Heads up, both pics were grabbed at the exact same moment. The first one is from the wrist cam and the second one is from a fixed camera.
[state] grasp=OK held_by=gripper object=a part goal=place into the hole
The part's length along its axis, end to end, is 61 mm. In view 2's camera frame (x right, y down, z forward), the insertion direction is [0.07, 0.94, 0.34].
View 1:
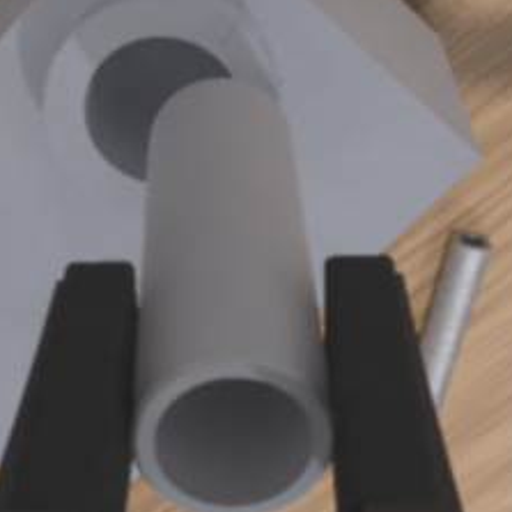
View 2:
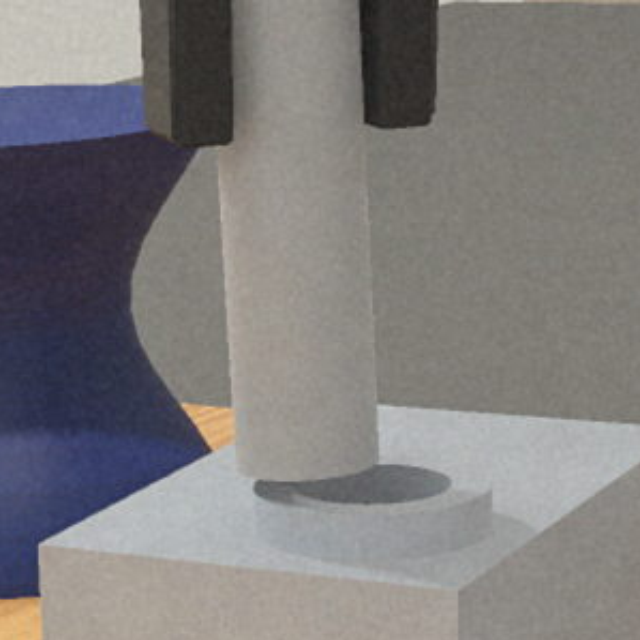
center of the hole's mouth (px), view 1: [163, 112]
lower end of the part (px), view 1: [221, 146]
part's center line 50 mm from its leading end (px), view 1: [231, 375]
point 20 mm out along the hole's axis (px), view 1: [153, 180]
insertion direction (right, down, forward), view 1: [0.00, -0.50, 0.87]
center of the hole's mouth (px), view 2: [371, 483]
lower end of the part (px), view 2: [307, 463]
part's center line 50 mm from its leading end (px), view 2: [285, 55]
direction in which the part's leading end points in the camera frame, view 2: [0.11, 0.94, 0.32]
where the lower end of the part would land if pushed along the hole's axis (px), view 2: [307, 483]
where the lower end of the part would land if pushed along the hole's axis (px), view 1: [221, 137]
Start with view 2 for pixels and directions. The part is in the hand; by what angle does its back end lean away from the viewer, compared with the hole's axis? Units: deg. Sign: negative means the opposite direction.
1
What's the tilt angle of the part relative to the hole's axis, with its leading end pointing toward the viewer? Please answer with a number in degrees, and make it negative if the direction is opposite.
1
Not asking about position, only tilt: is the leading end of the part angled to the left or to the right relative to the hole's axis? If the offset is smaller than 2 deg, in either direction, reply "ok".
right
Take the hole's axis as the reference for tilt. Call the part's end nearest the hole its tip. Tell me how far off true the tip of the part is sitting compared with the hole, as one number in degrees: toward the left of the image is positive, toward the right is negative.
-3°
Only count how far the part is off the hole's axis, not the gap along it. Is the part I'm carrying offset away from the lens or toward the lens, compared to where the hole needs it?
It's offset away from the lens.
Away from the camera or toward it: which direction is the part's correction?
Toward the camera.
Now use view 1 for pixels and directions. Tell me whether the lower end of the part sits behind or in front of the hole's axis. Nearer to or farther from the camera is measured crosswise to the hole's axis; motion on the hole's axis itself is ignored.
behind
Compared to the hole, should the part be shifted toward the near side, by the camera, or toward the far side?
Toward the near side, 3 mm.
